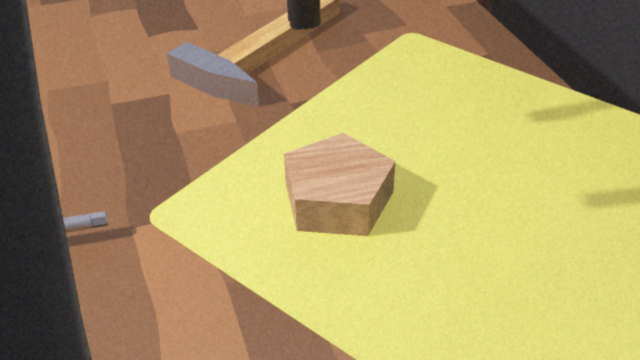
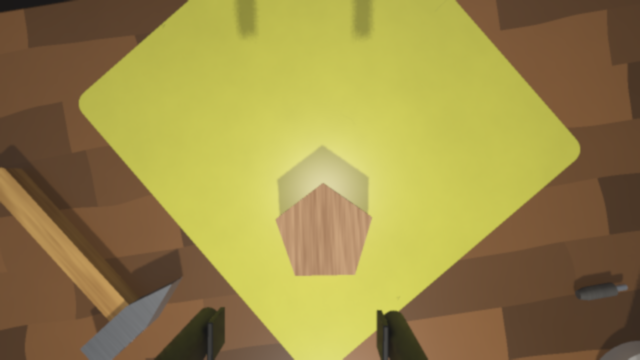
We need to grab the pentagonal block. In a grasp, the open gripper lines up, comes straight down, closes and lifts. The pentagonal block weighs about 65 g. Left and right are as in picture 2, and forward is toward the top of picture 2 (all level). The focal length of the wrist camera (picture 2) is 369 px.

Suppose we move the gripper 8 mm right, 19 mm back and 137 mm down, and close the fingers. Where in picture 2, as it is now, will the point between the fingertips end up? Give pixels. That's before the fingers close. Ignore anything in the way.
[322, 282]

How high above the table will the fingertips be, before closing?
17 mm

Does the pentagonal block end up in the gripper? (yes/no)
no
